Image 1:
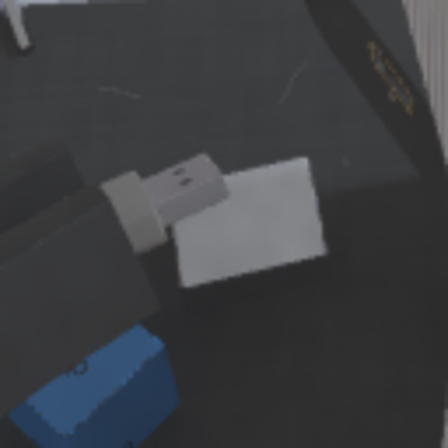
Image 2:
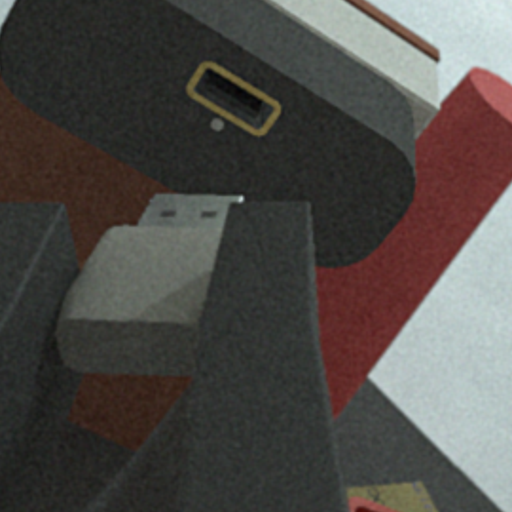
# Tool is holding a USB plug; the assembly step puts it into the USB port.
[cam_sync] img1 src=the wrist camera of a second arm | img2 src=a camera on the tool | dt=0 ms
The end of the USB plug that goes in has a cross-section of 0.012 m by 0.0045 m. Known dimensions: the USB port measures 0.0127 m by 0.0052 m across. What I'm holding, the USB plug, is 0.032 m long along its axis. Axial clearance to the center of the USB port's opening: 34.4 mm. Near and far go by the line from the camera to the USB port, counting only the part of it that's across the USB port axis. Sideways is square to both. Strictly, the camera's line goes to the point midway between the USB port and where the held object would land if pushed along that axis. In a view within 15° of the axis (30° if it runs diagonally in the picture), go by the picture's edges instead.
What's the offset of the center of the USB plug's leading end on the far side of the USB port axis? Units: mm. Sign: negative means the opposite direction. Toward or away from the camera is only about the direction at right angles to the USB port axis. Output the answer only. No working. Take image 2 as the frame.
0.0
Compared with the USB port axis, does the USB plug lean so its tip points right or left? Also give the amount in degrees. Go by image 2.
Right, 5°
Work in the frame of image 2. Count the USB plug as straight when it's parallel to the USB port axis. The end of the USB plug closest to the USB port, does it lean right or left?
It leans right.
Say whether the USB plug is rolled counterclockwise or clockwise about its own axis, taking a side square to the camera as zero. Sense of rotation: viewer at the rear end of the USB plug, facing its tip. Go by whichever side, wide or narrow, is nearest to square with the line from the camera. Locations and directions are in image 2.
Counterclockwise
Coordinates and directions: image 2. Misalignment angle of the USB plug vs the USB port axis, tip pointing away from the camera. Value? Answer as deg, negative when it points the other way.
2
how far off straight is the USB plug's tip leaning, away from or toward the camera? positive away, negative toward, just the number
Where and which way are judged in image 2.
+2°
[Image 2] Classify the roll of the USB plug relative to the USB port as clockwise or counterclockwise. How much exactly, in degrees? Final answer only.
Counterclockwise, 36°
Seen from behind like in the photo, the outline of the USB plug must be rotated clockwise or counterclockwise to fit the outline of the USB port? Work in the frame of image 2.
clockwise
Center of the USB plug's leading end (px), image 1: [217, 174]
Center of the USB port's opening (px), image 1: [391, 78]
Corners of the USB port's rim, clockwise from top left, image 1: [372, 44], [410, 95], [411, 112], [374, 61]
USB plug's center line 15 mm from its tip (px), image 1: [133, 212]
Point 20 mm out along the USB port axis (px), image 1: [292, 133]
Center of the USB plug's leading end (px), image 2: [200, 209]
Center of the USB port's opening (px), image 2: [234, 99]
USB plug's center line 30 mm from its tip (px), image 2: [136, 336]
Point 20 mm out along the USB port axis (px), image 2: [216, 157]
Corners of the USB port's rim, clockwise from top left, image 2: [207, 65], [276, 107], [259, 131], [191, 90]
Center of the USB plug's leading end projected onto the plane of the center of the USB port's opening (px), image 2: [234, 99]
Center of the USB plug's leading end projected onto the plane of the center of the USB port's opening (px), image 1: [391, 78]
